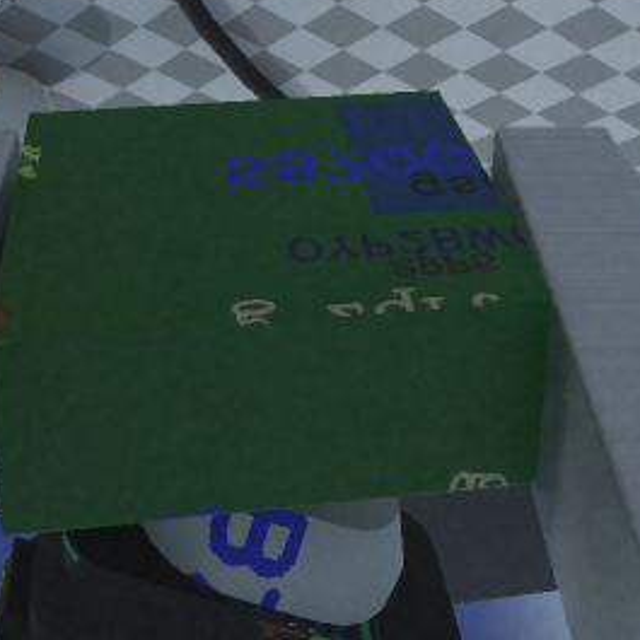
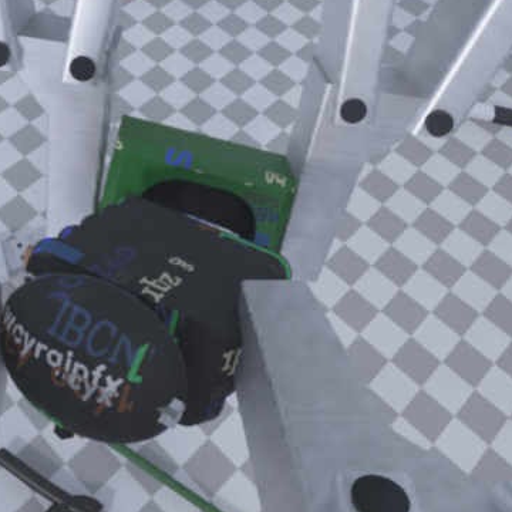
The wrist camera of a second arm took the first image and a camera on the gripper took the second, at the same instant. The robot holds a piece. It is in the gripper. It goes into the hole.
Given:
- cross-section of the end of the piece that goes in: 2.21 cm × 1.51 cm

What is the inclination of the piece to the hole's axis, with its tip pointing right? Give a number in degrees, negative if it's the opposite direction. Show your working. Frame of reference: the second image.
Tip at [206, 254]
30 mm back along its center line: [133, 317]
If it were straight, that would be at [216, 354]
The difference has a component of 80.1 px left
At about 6.99 px/mm, that's 80.1 / 6.99 = 11.5 mm
Its back end leans asin(11.5 / 30) = 23° that way, so its tip points right
=> +23
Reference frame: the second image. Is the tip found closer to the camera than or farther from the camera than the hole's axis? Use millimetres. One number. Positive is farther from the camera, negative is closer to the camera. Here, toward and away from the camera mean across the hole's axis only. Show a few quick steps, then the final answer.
The second image: tip at [206, 254], hole at [194, 224]
The first image: tip at [299, 461], hole at [269, 399]
Let g be the gap along the axis, d the offset away from the second image's camera, and s the offset to the right in the second image
s ≈ 1.8 mm
In the second image it looks 5.5 mm out along the axis: 0.44 g + 0.9 d - 0.01 s = 5.5
In the first image it looks 4.6 mm out along the axis: 0.78 g - 0.61 d + 0.15 s = 4.6
Solving: g = 7.5 mm, d = 2.5 mm
=> +2.5
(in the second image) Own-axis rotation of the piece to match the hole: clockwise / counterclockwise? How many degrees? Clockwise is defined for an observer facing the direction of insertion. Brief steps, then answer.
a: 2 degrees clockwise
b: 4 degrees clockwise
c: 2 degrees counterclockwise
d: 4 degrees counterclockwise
Across its tip, its midline runs from [164, 236] to [250, 272]
Matched to the hole, that would run from [165, 235] to [249, 273]
So it's rolled about 2° counterclockwise
=> a
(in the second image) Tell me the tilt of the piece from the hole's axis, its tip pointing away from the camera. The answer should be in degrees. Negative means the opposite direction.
+11
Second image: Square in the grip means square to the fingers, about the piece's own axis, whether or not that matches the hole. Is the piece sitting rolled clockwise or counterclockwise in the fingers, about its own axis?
clockwise
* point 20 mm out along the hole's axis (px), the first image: [270, 610]
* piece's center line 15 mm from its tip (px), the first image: [223, 612]
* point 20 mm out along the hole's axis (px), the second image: [197, 277]
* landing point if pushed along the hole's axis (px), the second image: [204, 235]
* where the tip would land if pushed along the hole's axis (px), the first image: [300, 381]
